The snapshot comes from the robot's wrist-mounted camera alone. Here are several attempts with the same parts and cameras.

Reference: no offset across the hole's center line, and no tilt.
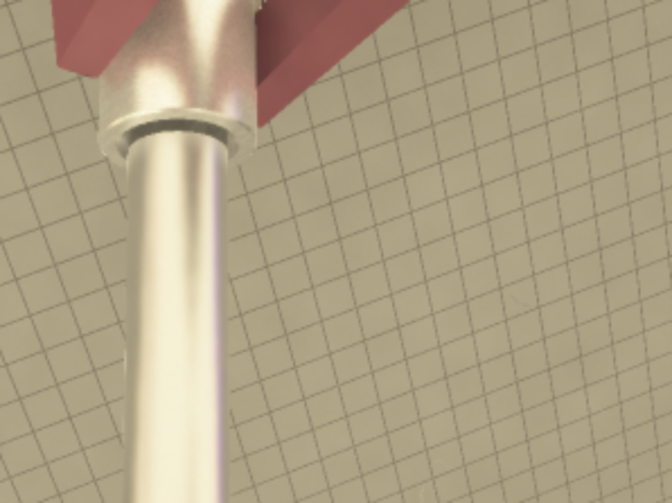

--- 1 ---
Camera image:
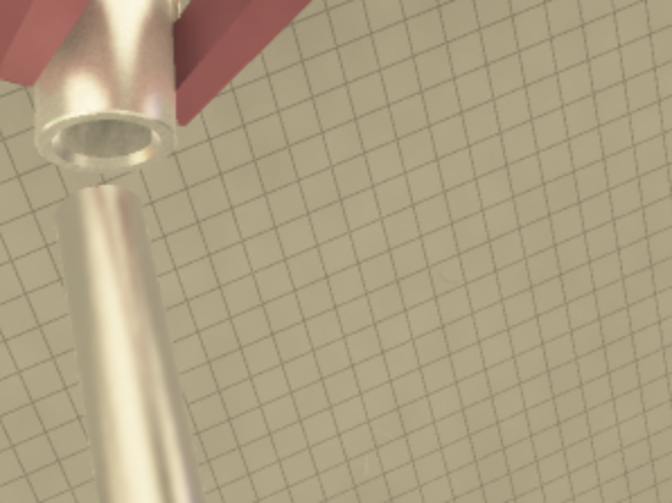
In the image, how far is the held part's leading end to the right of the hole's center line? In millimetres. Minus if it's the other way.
-1.5
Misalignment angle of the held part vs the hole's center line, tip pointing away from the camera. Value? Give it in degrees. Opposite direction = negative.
17
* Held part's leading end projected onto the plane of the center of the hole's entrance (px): (97, 147)

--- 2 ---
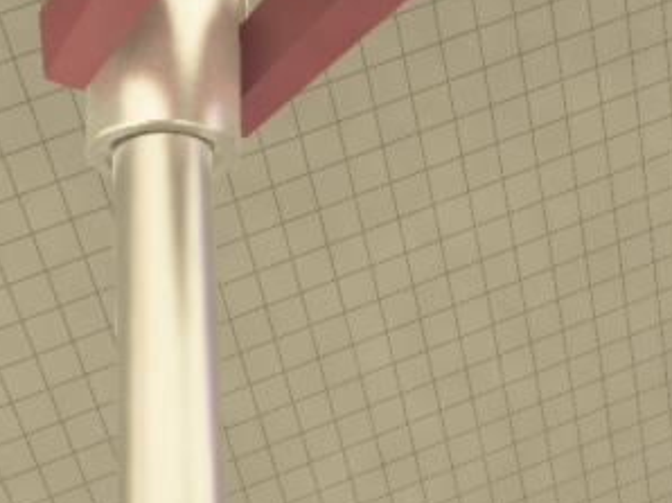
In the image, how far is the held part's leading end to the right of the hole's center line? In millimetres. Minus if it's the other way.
-0.1
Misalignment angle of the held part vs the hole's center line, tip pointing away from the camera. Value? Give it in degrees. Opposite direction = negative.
1
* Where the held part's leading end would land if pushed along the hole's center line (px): (162, 150)

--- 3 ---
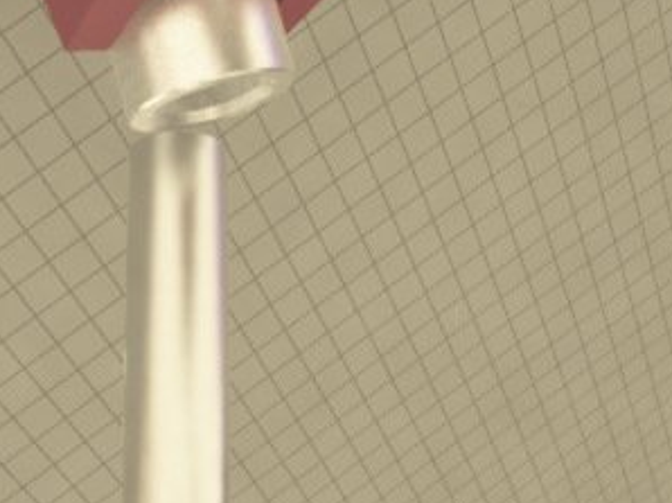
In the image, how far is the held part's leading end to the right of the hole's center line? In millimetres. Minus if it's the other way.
-6.9
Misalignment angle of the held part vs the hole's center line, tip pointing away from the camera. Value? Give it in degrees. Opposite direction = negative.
14
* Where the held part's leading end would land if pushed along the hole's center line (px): (173, 136)

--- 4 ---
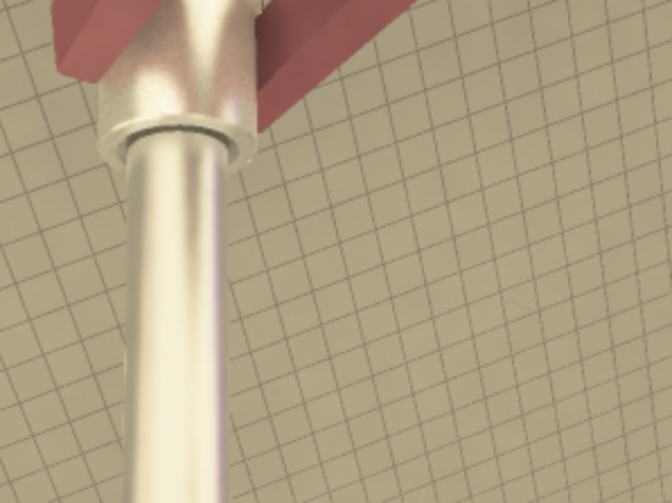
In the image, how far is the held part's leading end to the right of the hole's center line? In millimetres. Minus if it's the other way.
0.0
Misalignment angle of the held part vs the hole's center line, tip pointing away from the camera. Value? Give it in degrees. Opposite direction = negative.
0
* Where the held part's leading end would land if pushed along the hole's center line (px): (177, 152)

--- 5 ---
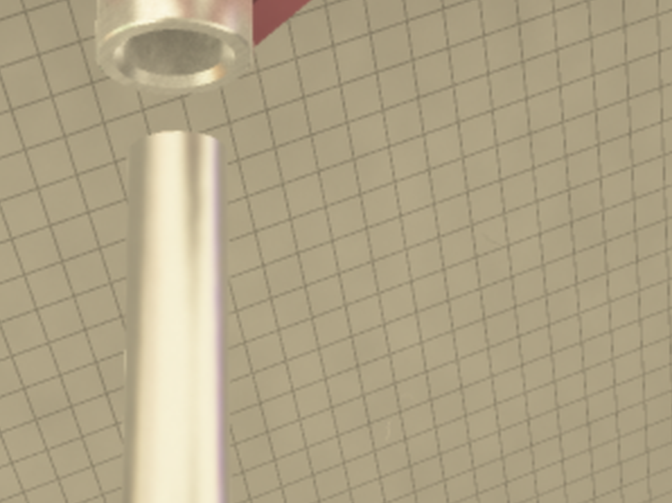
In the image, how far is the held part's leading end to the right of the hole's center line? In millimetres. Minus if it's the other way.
0.8
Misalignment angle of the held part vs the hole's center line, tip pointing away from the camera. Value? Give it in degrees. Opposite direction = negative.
2
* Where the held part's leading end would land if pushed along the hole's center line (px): (178, 65)

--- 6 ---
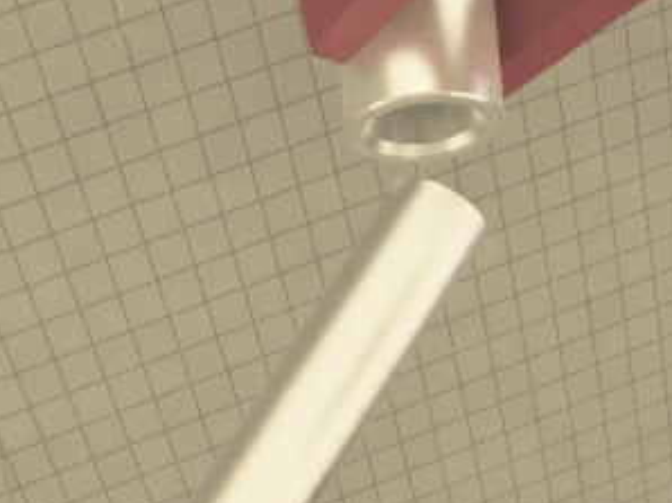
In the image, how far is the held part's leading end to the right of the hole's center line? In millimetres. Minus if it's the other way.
1.8
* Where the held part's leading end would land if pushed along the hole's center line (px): (433, 115)

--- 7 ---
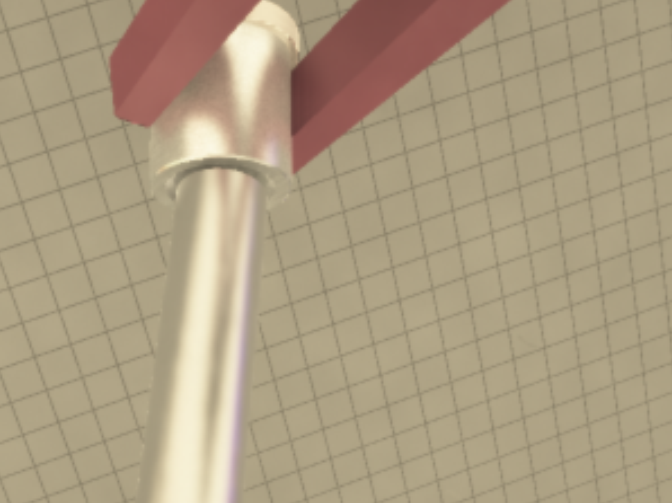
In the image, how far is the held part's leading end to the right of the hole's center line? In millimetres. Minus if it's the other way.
0.3
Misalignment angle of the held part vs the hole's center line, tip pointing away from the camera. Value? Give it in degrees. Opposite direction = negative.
11
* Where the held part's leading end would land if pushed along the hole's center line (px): (222, 176)
